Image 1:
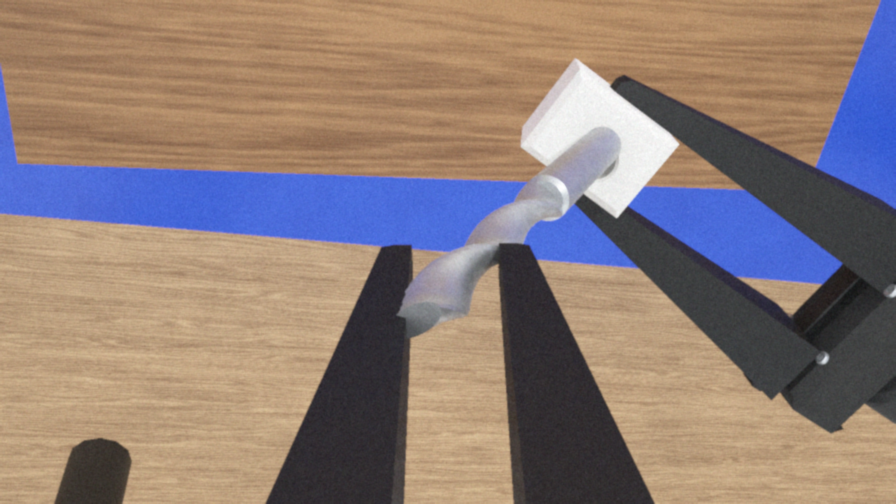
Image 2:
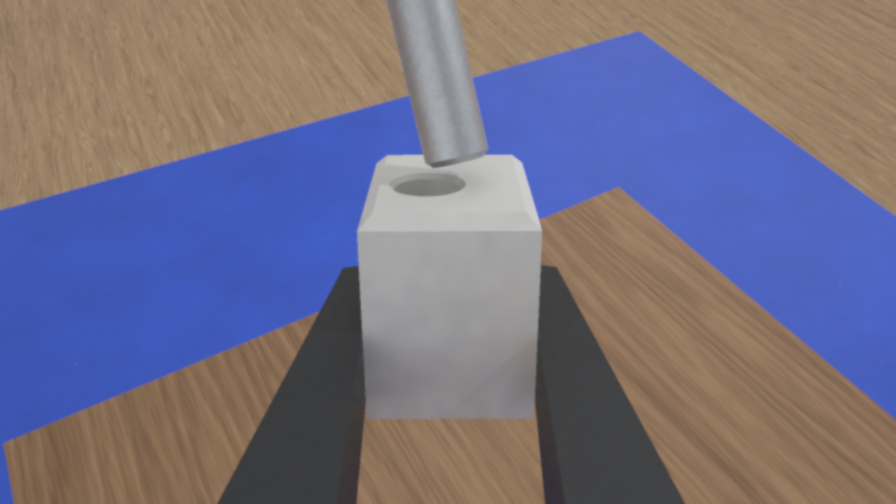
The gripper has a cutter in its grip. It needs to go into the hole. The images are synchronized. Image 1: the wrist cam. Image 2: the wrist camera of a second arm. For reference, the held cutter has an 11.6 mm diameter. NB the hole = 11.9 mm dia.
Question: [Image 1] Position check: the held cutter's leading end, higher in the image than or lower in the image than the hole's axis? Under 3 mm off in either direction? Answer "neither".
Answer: Higher
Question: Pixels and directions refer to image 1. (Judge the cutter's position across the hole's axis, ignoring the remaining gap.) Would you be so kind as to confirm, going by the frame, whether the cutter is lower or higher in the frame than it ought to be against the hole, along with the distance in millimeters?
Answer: Higher, 5.7 mm
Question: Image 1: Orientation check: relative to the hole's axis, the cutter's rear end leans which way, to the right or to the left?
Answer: Left
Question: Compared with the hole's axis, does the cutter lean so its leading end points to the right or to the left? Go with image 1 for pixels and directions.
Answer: Right
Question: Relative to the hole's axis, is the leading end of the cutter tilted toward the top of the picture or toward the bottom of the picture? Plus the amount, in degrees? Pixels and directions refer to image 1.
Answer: 3.0 deg up
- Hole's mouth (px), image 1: (596, 161)
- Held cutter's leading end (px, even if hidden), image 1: (603, 144)
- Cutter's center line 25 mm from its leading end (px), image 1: (580, 165)
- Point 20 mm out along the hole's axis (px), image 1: (601, 176)
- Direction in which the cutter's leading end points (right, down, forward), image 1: [0.41, -0.34, 0.85]
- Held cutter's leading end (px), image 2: (458, 162)
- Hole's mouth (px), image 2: (427, 184)
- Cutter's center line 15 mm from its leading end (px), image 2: (438, 78)
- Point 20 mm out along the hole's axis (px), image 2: (425, 70)
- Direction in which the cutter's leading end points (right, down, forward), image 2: [0.23, 0.96, 0.16]
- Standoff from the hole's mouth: 3.4 mm
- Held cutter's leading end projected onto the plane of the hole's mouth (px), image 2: (458, 180)
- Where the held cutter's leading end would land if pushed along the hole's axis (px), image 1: (602, 142)
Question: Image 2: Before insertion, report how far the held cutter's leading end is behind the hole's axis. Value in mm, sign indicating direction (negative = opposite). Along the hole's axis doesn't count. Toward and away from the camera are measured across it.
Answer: 2.1
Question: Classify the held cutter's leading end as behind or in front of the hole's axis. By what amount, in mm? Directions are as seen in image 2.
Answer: 2.1 mm behind
